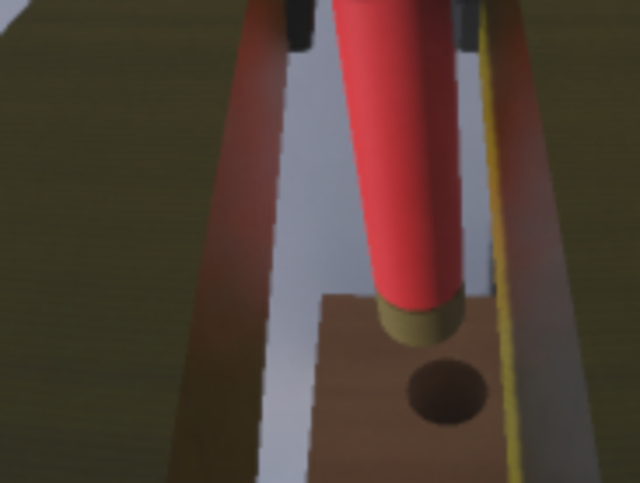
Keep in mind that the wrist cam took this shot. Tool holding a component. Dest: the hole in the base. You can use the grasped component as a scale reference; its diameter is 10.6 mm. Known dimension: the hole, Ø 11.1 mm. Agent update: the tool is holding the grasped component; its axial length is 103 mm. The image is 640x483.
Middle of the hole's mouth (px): [447, 391]
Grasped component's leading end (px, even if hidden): [422, 313]
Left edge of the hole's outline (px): [406, 389]
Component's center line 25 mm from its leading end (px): [411, 200]
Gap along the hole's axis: 18.3 mm
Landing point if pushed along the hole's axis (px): [418, 390]
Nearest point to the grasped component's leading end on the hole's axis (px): [453, 315]
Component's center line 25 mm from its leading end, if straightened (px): [427, 179]

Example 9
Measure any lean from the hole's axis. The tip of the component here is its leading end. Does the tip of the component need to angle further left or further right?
Further left

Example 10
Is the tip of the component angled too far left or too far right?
Too far right

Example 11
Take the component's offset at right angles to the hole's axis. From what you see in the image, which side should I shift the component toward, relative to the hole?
The right

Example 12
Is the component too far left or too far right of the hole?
left

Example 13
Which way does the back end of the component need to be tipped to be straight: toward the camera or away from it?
The back end needs to be tipped away from the camera.

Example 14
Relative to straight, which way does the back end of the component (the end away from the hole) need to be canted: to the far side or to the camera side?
Far side
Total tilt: 8°
